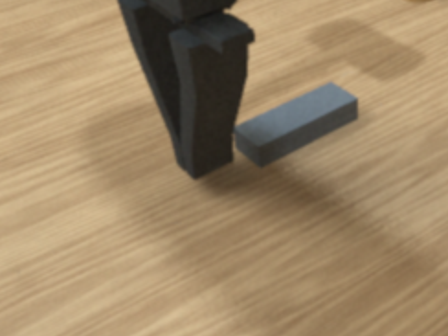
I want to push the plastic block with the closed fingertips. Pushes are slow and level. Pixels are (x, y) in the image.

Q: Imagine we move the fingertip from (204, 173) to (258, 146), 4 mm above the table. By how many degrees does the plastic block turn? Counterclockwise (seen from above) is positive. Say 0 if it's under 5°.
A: 0

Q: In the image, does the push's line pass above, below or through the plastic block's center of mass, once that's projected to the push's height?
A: Through it

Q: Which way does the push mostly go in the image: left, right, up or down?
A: right
